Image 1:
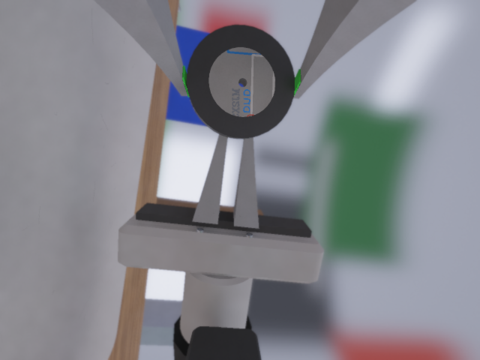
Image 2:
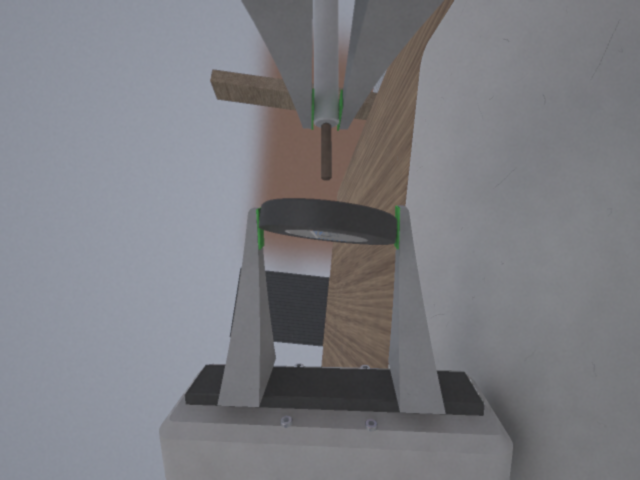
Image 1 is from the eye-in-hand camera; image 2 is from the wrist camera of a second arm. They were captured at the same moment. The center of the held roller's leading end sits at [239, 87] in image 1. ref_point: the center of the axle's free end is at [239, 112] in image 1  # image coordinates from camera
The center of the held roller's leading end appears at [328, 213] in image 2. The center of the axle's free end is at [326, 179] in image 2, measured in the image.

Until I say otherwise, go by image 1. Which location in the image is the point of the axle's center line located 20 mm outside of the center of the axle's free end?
[241, 103]

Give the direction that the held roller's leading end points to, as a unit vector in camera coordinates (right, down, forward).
[-0.15, -0.09, 0.98]

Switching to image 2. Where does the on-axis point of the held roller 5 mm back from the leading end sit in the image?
[327, 225]

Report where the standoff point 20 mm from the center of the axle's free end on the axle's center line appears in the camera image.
[326, 232]

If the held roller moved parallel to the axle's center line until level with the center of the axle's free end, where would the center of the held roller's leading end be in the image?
[328, 185]

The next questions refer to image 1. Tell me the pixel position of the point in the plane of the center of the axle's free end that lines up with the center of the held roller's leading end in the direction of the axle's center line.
[239, 94]

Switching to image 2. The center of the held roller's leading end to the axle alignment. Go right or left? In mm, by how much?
1 mm left

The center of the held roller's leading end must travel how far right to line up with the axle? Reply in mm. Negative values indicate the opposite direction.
-1

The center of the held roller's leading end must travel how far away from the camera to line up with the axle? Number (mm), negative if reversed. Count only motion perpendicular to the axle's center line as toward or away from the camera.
-11

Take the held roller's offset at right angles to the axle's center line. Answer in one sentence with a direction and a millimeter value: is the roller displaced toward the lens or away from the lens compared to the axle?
It is displaced 11 mm away from the lens.

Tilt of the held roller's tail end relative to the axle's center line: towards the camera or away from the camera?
towards

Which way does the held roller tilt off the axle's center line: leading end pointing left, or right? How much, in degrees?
7° right

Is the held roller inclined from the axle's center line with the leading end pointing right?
yes
